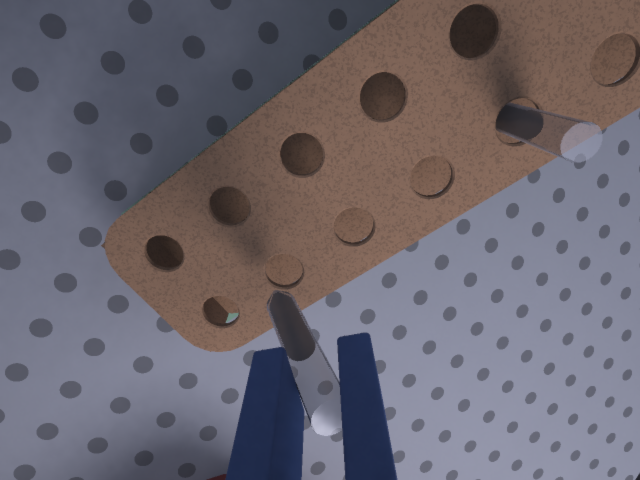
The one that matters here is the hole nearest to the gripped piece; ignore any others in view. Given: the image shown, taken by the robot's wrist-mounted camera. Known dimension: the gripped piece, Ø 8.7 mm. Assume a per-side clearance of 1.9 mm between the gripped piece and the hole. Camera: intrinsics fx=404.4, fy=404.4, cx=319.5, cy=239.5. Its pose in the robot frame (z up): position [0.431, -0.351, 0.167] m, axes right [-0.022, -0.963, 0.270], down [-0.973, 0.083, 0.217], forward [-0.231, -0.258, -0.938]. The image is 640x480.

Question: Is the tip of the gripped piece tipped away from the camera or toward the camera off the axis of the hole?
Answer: away
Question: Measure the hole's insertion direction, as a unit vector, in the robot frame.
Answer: [0.19, -0.27, -0.94]
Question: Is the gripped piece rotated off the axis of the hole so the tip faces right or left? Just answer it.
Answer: left
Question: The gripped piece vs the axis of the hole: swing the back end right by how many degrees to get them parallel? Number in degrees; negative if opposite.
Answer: -16
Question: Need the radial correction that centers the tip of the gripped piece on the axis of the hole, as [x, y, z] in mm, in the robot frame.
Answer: [2.5, -1.6, 1.0]
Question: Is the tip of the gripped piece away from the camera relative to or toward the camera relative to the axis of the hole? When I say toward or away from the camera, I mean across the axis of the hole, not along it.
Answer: away
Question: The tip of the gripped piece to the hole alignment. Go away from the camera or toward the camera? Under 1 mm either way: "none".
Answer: toward
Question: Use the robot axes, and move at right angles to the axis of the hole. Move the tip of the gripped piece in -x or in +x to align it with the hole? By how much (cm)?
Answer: 0.25 cm +x
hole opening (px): x=283, y=271
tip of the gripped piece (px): x=275, y=292
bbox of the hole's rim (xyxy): [264, 254, 302, 288]
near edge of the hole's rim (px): x=286, y=255
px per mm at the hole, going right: 3.0
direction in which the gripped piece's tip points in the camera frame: [-0.30, -0.33, 0.90]
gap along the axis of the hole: 0.90 cm
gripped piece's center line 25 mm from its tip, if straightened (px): x=266, y=344
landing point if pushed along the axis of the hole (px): x=278, y=278
